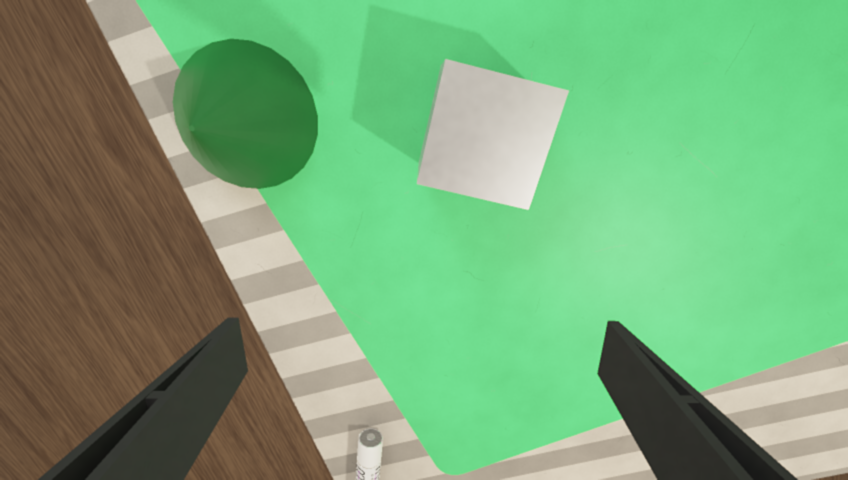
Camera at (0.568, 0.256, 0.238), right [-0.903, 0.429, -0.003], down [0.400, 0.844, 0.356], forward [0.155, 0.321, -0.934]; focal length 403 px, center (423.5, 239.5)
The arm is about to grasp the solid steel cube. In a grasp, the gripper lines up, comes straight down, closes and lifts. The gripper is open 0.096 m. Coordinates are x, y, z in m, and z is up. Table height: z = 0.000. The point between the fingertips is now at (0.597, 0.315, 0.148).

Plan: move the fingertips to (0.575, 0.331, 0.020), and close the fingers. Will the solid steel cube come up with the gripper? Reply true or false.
false

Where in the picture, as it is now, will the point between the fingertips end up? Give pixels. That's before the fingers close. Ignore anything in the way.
(470, 217)
